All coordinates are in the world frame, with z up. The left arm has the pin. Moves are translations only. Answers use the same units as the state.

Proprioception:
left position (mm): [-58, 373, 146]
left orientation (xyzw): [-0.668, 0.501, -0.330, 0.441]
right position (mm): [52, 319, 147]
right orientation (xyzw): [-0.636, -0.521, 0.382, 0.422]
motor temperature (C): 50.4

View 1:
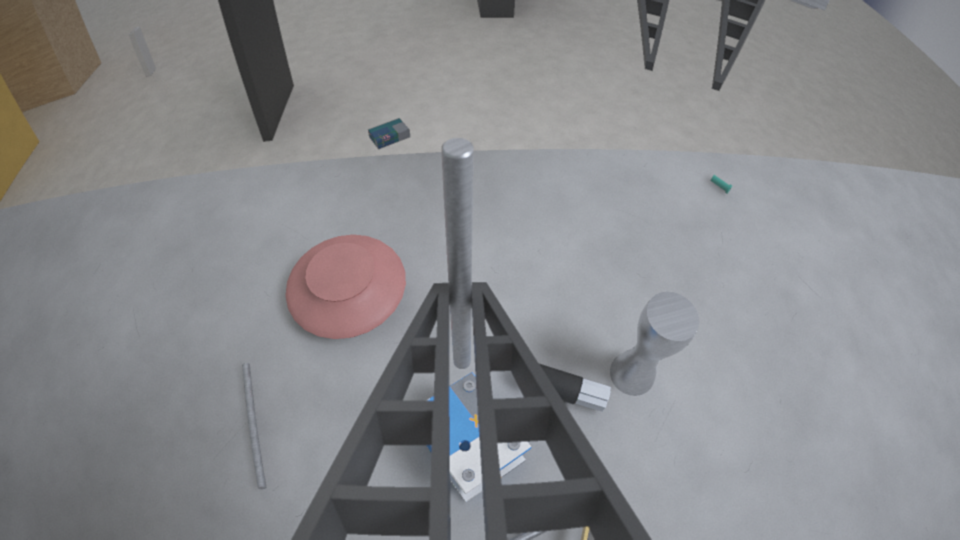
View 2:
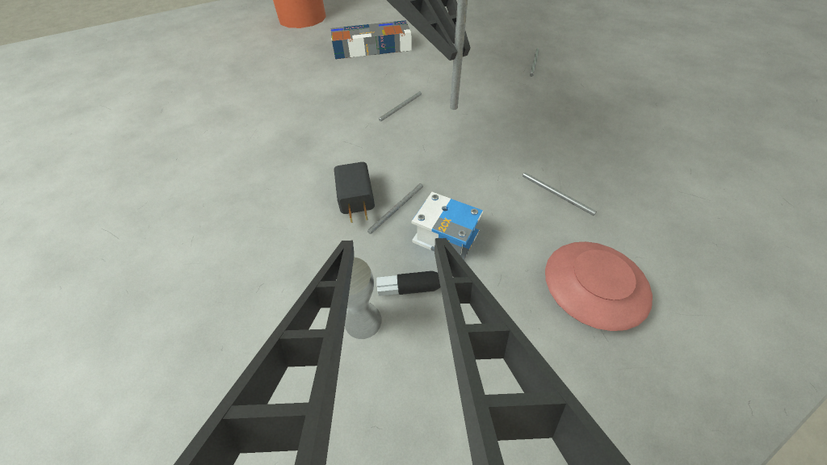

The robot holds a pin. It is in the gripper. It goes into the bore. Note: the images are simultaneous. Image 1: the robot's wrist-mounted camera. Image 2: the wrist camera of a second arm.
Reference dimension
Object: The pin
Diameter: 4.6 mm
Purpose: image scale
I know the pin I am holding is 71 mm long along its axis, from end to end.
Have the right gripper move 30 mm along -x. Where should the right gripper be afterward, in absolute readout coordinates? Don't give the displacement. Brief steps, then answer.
Now at [52, 319, 147]
Move by [-30, 0, 0]
x: 52 - 30 = 22
y: 319 + 0 = 319
z: 147 + 0 = 147
Final answer: [22, 319, 147]
